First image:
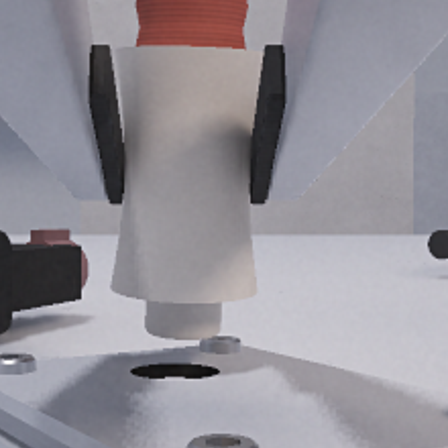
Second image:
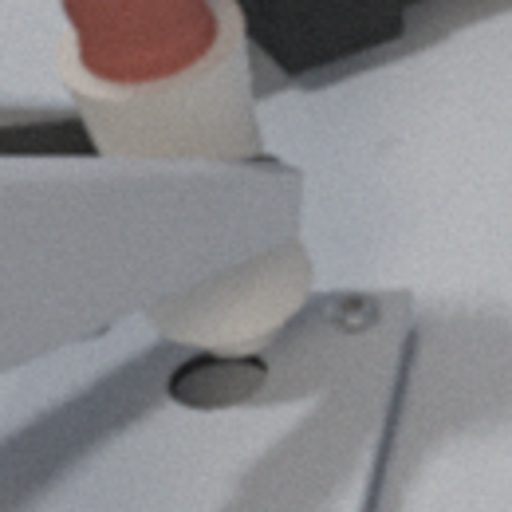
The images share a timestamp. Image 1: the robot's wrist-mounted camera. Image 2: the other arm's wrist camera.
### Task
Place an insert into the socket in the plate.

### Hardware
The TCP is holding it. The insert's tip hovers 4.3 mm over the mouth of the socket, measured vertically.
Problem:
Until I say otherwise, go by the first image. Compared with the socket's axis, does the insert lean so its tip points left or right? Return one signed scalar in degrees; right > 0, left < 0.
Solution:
-1.3
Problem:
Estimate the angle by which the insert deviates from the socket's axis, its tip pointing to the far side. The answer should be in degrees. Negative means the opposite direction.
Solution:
5.1
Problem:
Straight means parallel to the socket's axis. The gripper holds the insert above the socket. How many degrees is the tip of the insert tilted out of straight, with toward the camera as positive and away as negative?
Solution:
-5.1°
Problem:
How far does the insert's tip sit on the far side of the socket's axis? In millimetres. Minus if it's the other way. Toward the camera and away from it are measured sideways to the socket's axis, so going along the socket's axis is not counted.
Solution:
4
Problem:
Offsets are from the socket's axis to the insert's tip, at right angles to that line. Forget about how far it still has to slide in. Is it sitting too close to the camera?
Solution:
No
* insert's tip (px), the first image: (182, 331)
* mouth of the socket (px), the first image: (175, 371)
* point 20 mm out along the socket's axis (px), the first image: (175, 208)
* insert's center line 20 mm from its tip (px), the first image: (187, 174)
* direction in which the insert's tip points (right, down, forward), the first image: [-0.03, 0.99, 0.11]
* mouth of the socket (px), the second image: (217, 379)
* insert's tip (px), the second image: (241, 327)
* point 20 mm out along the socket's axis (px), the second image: (174, 216)
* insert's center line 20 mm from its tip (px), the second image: (190, 171)
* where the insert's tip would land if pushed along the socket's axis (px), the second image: (249, 361)
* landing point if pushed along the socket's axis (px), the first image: (182, 365)
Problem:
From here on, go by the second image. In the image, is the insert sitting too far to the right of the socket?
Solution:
Yes
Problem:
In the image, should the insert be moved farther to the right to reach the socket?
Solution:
No
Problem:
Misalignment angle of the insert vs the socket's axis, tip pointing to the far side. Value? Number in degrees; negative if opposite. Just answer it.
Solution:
4.3
